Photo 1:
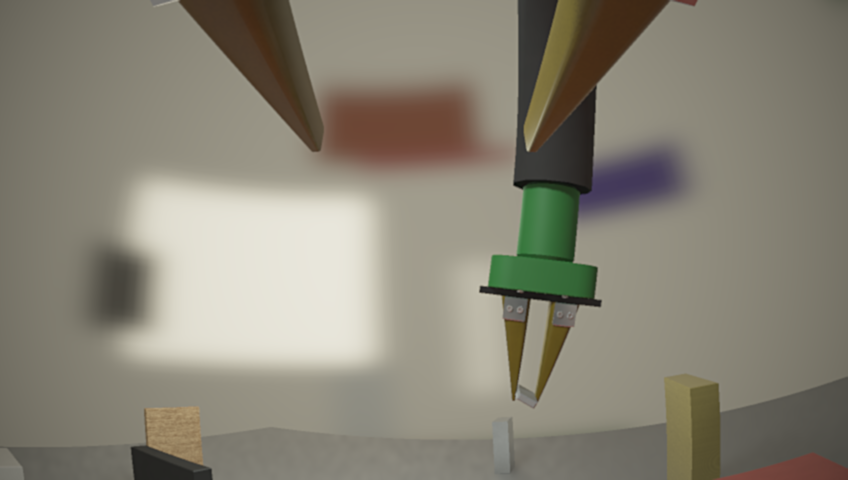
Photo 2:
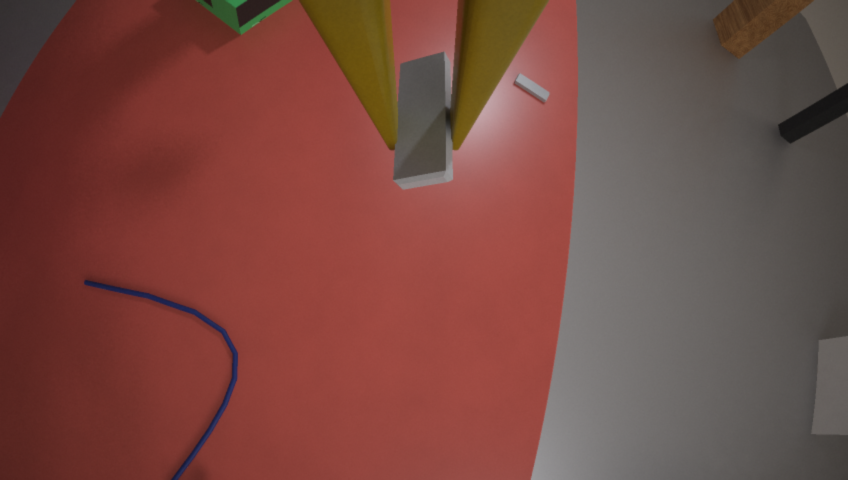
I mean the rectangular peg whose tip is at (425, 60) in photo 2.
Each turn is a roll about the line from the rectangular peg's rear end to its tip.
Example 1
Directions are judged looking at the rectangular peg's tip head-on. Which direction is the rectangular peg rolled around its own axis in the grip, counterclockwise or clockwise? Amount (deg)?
23 degrees clockwise
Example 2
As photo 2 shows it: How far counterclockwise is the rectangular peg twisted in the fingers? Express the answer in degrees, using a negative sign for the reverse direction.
+23
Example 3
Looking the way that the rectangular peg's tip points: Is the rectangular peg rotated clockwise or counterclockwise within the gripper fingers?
counterclockwise
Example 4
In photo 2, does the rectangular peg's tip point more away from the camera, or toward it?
away
